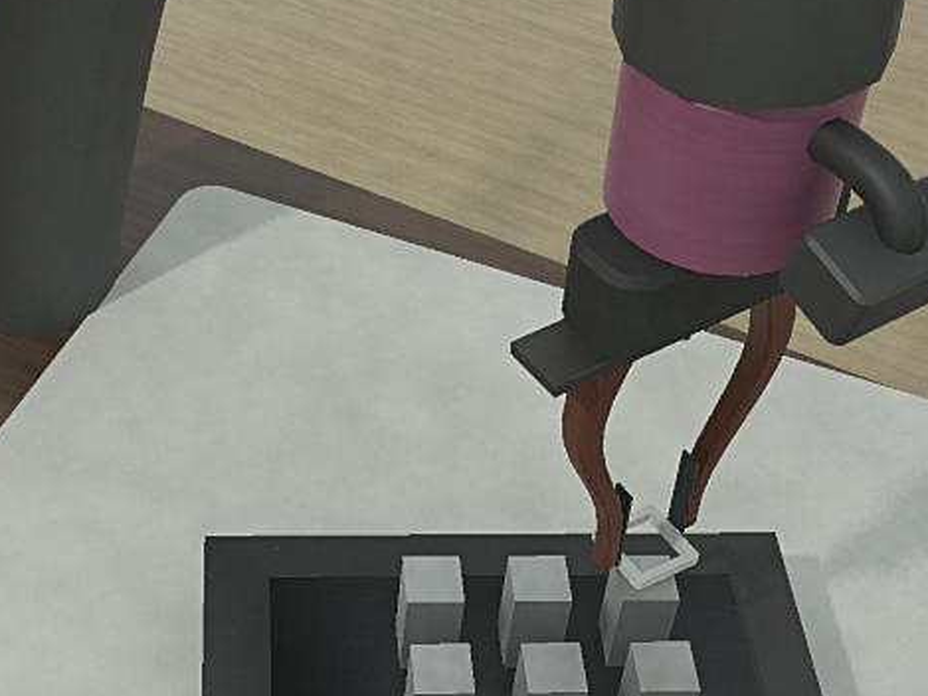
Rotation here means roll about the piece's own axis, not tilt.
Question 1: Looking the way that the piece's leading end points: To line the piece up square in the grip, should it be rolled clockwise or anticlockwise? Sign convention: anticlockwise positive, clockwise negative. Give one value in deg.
1
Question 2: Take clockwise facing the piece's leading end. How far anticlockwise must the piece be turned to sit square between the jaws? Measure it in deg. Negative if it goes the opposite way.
-1
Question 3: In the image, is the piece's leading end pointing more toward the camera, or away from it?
away
